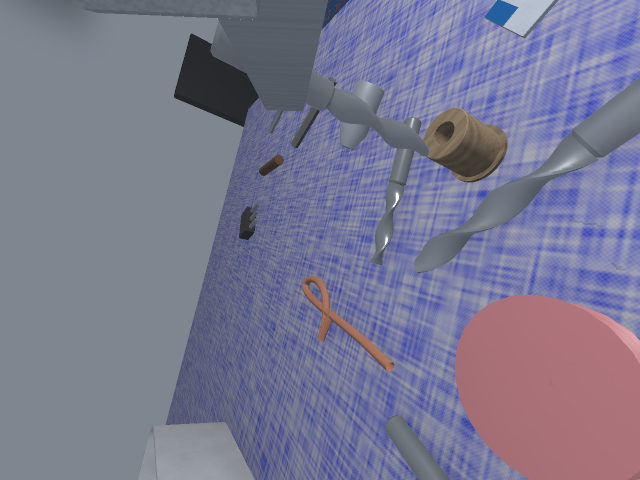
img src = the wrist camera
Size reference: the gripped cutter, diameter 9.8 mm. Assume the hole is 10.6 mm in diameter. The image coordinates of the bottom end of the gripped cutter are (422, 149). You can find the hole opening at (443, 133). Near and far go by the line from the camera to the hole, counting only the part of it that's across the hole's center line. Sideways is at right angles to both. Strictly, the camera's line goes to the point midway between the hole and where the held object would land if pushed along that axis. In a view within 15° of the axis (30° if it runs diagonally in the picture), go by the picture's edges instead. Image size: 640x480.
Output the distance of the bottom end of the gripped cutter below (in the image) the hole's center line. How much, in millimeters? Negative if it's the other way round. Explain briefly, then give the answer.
Leading end at (422, 149), hole at (443, 133)
Gap along the axis ≈ 7.0 mm
Pushed straight in, it lands at (434, 155)
Its miss has a component of 23.2 px toward the bottom of the picture
Scale that way ≈ 2.62 px/mm
Offset = 23.2 / 2.62 = 8.9 mm
Answer: 8.9
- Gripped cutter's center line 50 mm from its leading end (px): (320, 93)
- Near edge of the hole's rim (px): (450, 137)
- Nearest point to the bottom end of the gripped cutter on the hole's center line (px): (431, 126)
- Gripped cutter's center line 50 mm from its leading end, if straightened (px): (320, 93)
